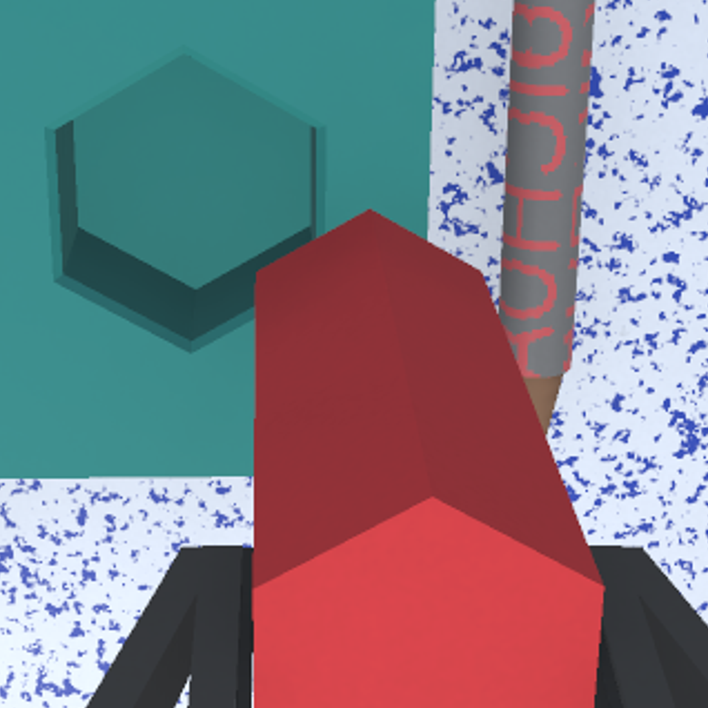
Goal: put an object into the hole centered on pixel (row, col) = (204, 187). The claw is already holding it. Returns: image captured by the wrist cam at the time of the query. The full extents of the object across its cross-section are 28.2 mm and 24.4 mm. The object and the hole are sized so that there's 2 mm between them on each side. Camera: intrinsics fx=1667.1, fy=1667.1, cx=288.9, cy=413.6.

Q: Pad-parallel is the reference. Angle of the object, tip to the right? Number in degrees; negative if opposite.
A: -1
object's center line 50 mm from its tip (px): (403,545)
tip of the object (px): (367,333)

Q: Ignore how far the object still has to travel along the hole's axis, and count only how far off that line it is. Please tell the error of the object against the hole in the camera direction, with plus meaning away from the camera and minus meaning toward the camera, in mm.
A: +14 mm

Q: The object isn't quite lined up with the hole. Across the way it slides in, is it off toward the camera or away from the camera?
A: away

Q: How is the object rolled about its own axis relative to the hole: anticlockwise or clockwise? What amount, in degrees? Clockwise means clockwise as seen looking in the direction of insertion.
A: 0°

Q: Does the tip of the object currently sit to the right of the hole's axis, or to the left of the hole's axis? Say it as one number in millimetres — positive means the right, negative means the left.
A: 19

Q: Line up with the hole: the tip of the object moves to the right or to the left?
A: left
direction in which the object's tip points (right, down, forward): [-0.02, -0.39, 0.92]
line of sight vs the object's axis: 21°
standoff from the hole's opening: 6 mm

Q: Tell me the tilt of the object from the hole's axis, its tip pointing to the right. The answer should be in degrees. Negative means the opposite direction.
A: 0

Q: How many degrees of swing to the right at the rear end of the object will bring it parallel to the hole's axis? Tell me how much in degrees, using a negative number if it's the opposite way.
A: 0
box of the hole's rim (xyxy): [54, 64, 316, 336]
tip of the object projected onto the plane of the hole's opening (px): (363,313)
